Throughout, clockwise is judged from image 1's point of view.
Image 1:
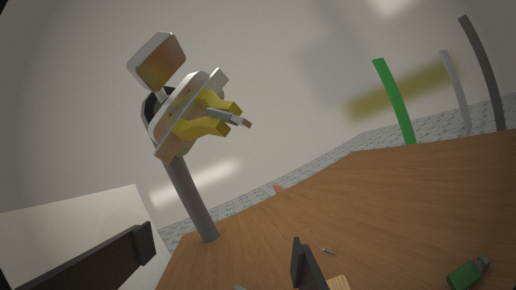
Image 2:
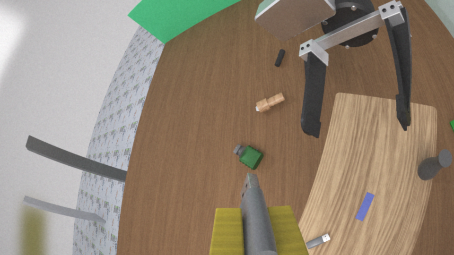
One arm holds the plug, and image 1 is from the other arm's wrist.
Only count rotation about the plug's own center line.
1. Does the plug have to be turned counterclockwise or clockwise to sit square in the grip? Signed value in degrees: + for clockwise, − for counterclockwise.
+14
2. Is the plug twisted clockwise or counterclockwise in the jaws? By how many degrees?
counterclockwise, 14°
